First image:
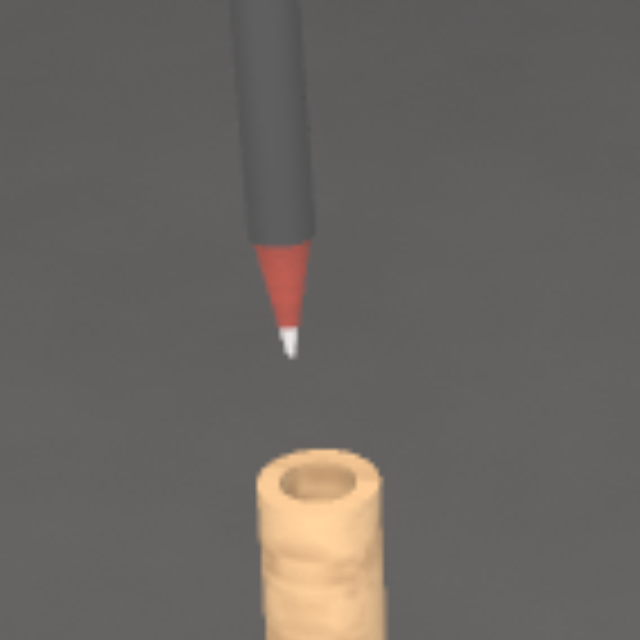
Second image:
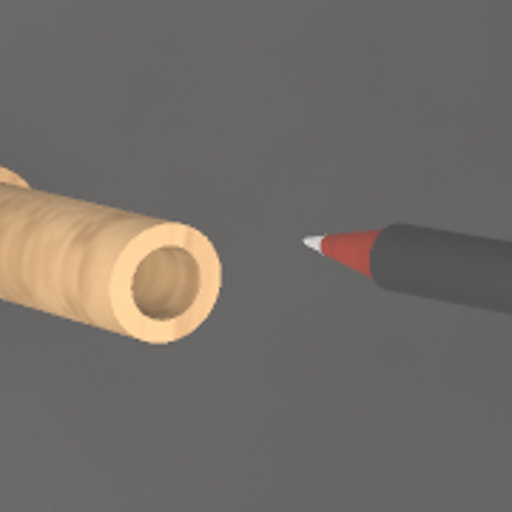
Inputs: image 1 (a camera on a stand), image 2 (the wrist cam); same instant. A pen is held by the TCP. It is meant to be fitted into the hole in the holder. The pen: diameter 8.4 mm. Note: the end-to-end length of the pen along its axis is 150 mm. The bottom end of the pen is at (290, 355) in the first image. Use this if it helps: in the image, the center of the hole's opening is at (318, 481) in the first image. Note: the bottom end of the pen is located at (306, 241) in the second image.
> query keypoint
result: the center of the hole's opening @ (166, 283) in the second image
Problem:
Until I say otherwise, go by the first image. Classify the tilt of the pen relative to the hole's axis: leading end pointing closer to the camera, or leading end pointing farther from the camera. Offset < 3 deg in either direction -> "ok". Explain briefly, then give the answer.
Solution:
If it were straight, the pen would be seen about 61° from end-on
It's seen about 63° from end-on
Its back end leans 63 - 61 = 2° farther from the camera, so its leading end points closer to the camera
Answer: ok

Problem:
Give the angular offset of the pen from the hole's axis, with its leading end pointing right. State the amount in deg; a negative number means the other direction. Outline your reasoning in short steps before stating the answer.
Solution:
Leading end at (290, 355)
30 mm back along its center line: (273, 126)
If it were straight, that would be at (278, 129)
The difference has a component of 4.8 px left
At about 8.55 px/mm, that's 4.8 / 8.55 = 0.6 mm
Its back end leans asin(0.6 / 30) = 1° that way, so its leading end points right
Answer: 1

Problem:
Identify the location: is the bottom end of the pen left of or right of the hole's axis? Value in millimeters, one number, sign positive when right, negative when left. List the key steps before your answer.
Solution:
Leading end at (290, 355), hole at (318, 481)
Gap along the axis ≈ 10.0 mm
Pushed straight in, it lands at (294, 426)
Its miss has a component of 20.6 px left
Scale that way ≈ 8.21 px/mm
Offset = 20.6 / 8.21 = 2.5 mm
Answer: -2.5

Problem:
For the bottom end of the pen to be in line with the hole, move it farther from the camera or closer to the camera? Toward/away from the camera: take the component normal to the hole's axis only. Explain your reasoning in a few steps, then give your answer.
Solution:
The first image: leading end at (290, 355), hole at (318, 481)
The second image: leading end at (306, 241), hole at (166, 283)
Let g be the gap along the axis, d the offset away from the first image's camera, and s the offset to the right in the first image
s ≈ -2.5 mm
In the first image it looks 15.5 mm out along the axis: 0.85 g + 0.52 d = 15.5
In the second image it looks -9.4 mm across the axis (down is positive): -0.55 d + 0.83 s = -9.4
Solving: g = 10.1 mm, d = 13.3 mm
Answer: Closer

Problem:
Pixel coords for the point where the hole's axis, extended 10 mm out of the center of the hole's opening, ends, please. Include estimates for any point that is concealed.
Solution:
(314, 409)

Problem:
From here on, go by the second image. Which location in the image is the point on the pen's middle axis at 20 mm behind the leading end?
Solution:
(418, 261)

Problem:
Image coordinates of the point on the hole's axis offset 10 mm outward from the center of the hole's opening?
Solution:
(217, 296)

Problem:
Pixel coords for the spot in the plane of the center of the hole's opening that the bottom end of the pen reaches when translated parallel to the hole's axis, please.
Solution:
(255, 229)
